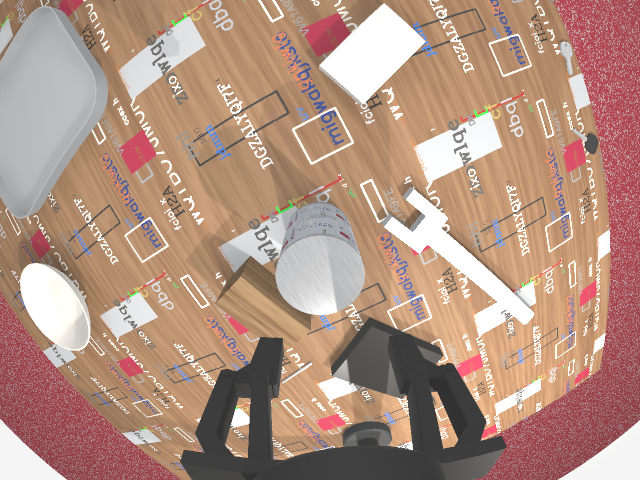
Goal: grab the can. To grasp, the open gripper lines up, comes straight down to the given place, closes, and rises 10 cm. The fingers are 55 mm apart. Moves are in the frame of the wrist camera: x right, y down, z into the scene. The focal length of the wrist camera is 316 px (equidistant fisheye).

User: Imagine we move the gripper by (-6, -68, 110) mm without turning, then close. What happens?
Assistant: It slips out as the fingers close.

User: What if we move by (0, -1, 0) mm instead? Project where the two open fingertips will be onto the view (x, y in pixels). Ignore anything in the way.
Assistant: (283, 343) and (388, 341)

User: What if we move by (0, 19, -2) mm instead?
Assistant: (284, 379) and (386, 376)
